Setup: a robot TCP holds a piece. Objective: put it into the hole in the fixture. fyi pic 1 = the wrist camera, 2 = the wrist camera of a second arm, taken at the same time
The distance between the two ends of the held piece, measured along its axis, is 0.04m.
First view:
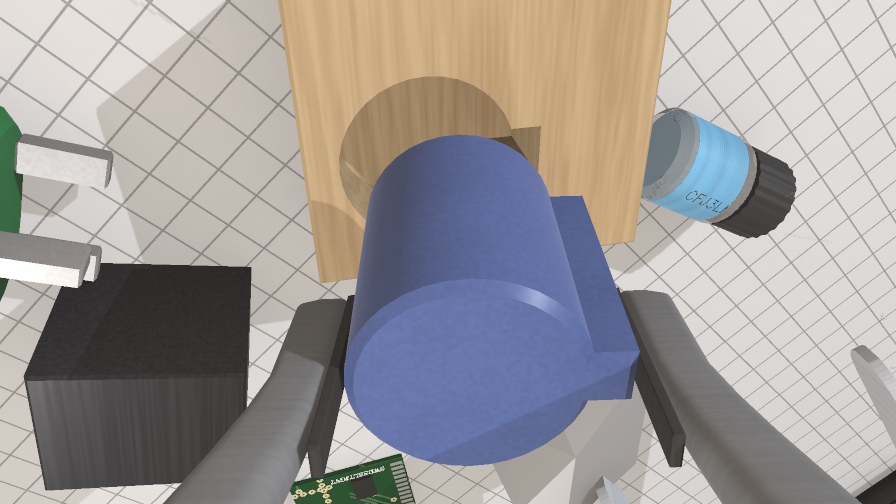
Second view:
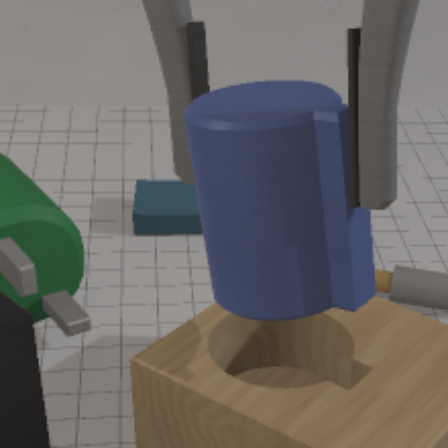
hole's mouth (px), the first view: [429, 162]
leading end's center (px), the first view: [459, 215]
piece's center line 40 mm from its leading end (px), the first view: [471, 387]
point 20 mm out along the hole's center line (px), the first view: [451, 217]
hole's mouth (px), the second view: [281, 343]
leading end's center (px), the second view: [286, 289]
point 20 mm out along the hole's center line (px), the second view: [284, 265]
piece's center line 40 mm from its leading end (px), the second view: [262, 100]
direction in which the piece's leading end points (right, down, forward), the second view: [0.06, 0.86, 0.51]
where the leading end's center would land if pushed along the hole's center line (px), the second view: [283, 351]
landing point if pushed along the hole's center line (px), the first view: [440, 172]
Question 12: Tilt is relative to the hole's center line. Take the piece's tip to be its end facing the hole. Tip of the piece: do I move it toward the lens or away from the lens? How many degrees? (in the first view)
Toward the lens, 3.6°
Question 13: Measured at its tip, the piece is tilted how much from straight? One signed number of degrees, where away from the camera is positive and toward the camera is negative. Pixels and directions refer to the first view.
+3.6°
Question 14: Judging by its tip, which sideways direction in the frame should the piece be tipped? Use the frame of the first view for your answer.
Left
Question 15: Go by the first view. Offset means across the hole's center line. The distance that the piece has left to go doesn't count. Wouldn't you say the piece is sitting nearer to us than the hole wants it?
No
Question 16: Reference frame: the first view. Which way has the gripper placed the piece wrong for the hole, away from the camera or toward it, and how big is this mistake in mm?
Away from the camera, 2.8 mm.
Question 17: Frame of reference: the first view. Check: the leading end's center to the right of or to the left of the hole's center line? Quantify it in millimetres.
right, 1.3 mm
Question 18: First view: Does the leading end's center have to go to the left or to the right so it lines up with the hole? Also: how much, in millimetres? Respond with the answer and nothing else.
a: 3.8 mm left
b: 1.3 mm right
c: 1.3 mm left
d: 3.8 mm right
c
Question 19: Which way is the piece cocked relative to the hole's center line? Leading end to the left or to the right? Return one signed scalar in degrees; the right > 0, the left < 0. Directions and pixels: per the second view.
8.4
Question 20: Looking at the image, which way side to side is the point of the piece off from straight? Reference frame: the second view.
Right
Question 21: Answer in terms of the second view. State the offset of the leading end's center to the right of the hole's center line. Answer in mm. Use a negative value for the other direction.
0.5
